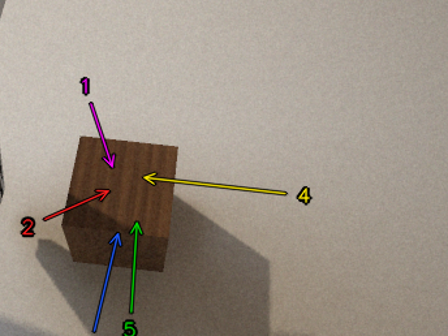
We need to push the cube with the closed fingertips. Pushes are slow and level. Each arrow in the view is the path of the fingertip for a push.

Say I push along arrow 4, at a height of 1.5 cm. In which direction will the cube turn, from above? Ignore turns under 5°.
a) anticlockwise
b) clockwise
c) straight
a
